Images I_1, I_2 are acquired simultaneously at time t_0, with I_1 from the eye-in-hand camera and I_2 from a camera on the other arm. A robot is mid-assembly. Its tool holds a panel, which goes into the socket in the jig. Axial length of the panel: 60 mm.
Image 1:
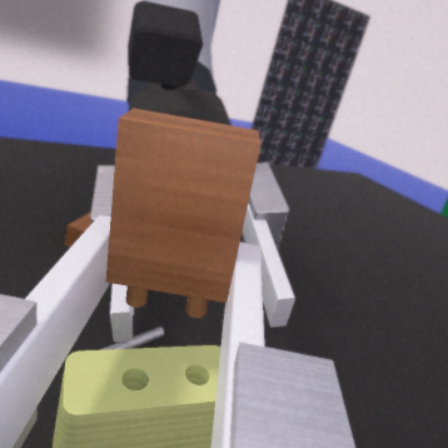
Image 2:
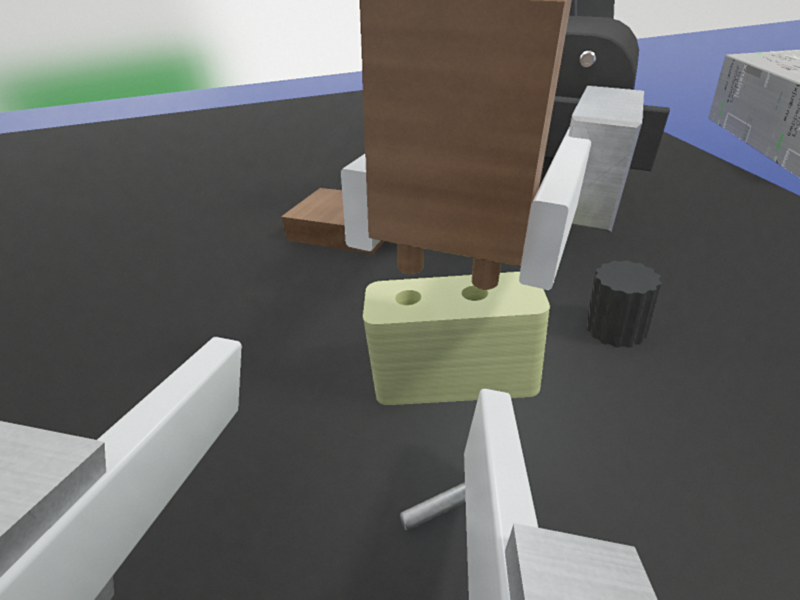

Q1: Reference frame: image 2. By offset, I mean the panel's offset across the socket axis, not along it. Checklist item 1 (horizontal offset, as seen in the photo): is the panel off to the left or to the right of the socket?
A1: Right
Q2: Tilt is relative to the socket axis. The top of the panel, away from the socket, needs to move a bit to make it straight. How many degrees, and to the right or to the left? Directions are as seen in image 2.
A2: 5° to the left
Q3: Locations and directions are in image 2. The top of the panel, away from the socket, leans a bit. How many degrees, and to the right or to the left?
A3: 5° to the right
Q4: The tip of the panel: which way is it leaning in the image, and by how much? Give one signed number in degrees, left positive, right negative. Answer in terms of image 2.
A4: 5°
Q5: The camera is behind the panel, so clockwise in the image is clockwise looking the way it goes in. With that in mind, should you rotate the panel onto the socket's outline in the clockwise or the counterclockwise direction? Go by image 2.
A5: Rotate it in the counterclockwise direction.
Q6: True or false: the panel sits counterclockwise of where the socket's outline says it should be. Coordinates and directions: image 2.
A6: False.
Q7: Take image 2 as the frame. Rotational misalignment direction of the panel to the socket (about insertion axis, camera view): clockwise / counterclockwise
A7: clockwise
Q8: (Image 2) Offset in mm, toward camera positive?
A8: 13 mm
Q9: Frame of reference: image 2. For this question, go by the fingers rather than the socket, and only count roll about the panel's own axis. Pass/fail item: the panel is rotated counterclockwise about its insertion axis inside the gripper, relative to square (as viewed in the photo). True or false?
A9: True
